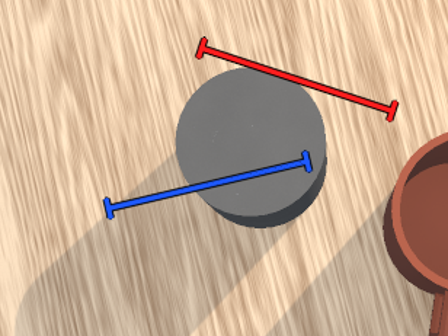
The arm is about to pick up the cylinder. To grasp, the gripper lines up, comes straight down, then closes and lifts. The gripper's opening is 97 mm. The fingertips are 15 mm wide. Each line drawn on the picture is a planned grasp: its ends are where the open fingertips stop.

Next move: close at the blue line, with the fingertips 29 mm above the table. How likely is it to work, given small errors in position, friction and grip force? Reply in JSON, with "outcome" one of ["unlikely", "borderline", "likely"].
{"outcome": "unlikely"}
